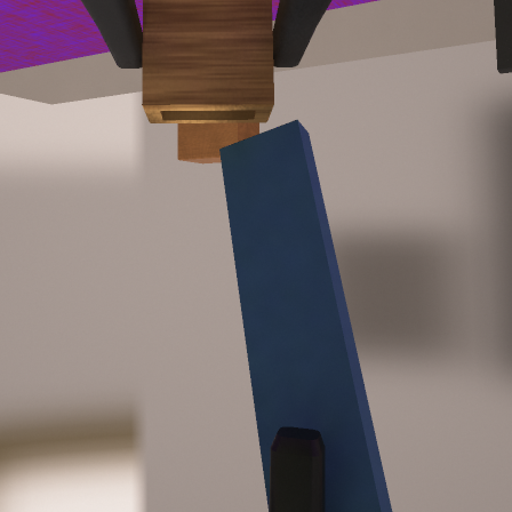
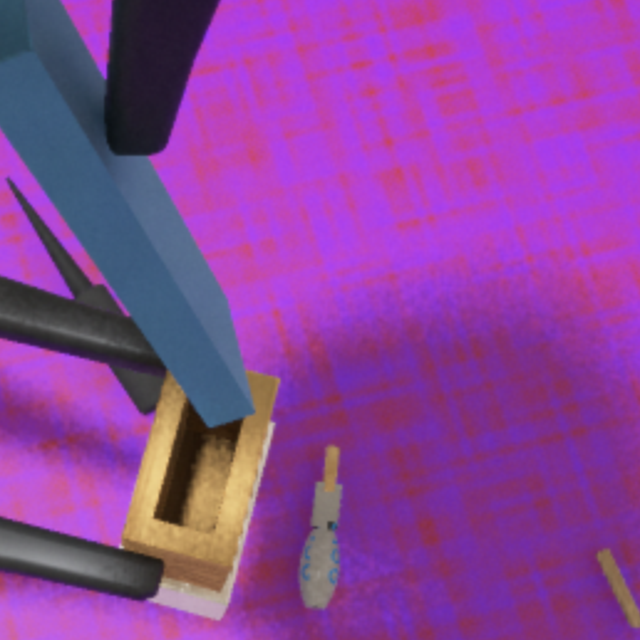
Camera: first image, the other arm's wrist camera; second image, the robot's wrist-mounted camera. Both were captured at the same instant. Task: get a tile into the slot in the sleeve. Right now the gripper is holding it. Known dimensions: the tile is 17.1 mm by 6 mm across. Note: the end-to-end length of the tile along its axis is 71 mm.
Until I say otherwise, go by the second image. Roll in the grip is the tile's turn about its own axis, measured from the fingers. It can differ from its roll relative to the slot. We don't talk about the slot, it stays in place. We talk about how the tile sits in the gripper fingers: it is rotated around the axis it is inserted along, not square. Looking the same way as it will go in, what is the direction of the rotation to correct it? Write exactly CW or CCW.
CW
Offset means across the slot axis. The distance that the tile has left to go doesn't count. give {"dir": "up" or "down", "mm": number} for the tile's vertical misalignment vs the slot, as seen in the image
{"dir": "up", "mm": 10.8}
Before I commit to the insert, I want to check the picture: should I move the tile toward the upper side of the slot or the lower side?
Move it toward the lower side in the picture.
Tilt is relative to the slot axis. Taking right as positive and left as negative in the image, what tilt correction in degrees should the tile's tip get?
-18°
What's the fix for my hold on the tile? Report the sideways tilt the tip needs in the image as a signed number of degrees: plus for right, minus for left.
-18°
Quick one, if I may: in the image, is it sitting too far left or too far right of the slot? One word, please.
right
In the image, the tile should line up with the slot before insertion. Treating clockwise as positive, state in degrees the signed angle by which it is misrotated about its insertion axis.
-28°
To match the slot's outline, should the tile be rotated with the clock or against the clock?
with
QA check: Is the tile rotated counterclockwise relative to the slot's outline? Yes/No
Yes
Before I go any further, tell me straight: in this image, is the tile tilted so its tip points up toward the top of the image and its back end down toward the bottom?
No
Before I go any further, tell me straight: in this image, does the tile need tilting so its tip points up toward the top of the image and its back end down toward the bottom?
Yes
